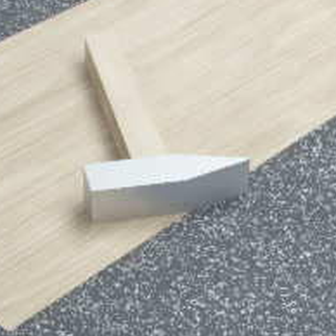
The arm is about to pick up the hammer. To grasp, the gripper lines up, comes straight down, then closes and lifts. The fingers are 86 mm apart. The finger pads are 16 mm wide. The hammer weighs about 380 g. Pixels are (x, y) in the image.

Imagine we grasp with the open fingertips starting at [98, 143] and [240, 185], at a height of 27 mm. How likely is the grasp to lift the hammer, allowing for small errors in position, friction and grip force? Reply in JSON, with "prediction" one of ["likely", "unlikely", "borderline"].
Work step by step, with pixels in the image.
Way in: clear.
Between the pads: nothing. They close 3 mm short of it.
Answer: {"prediction": "unlikely"}
